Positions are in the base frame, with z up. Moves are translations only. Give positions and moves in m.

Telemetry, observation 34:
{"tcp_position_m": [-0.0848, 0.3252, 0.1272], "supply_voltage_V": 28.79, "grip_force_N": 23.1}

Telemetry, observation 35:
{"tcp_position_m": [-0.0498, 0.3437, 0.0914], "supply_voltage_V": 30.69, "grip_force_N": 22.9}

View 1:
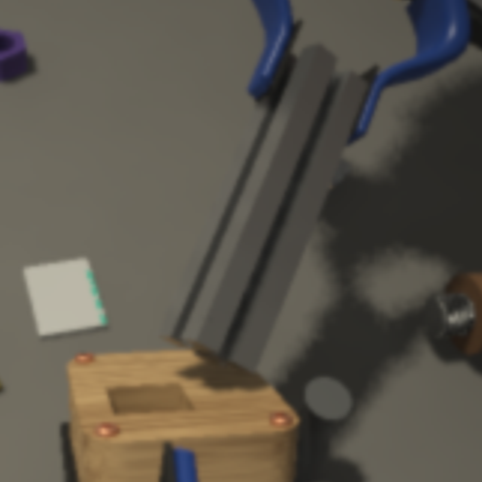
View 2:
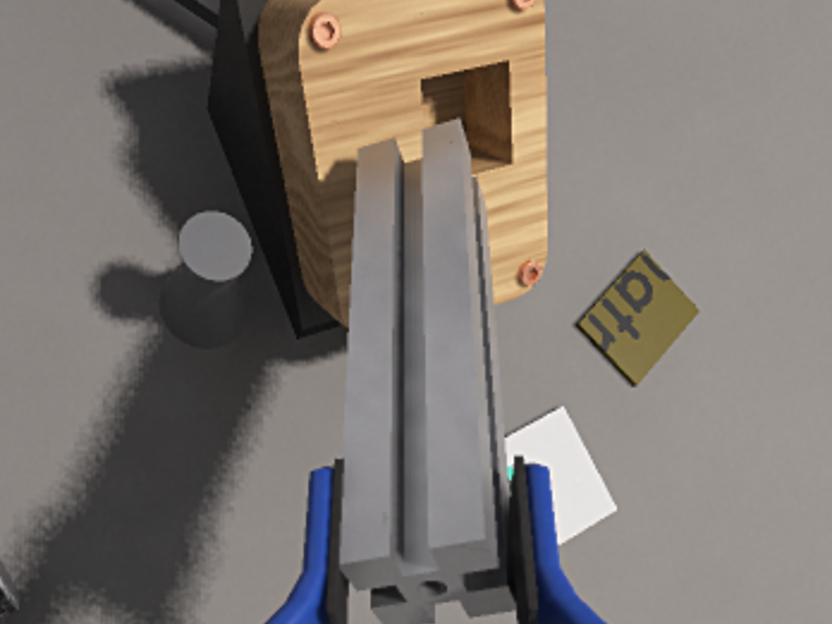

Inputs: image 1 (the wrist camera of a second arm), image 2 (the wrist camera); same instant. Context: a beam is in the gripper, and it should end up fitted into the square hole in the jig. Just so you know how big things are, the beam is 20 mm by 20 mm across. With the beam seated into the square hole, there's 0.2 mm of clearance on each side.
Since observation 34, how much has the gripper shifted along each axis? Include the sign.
[0.0350, 0.0185, -0.0358]
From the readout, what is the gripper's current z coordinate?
0.0914 m
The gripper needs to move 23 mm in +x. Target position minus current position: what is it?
[0.0230, 0.0000, 0.0000]
